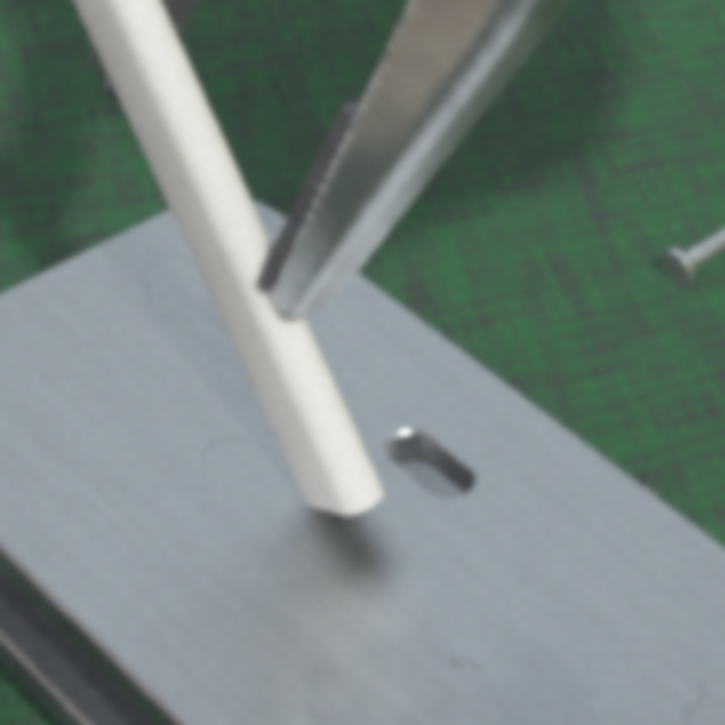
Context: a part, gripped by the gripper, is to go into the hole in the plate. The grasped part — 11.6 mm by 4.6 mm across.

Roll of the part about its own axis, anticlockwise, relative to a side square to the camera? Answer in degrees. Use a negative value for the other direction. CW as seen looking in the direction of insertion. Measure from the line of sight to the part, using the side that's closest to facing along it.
21.7

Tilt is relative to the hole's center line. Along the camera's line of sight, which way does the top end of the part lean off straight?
Away from the camera

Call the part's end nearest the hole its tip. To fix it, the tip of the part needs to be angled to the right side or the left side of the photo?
It needs to be angled to the left side.

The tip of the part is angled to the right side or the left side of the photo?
It is angled to the right side.

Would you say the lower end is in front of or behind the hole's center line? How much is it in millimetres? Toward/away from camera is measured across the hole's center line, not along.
in front, 6 mm
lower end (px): [345, 497]
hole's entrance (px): [430, 463]
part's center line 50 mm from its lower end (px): [137, 45]
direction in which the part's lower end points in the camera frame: [0.35, 0.91, 0.24]
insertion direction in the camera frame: [0.01, 0.85, 0.53]
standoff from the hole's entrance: 3 mm
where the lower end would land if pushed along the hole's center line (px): [347, 518]
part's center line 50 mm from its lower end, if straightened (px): [287, 82]
